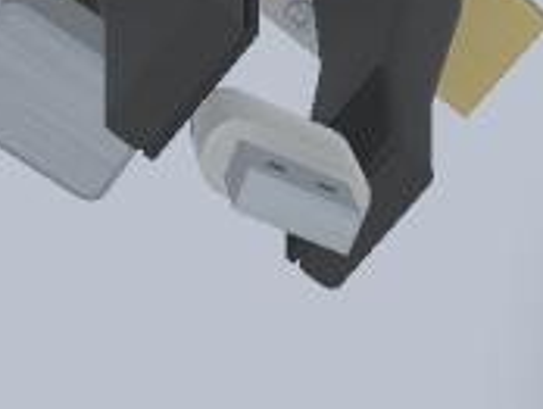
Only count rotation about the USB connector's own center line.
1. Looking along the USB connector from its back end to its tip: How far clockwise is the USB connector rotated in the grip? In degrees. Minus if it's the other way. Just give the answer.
15
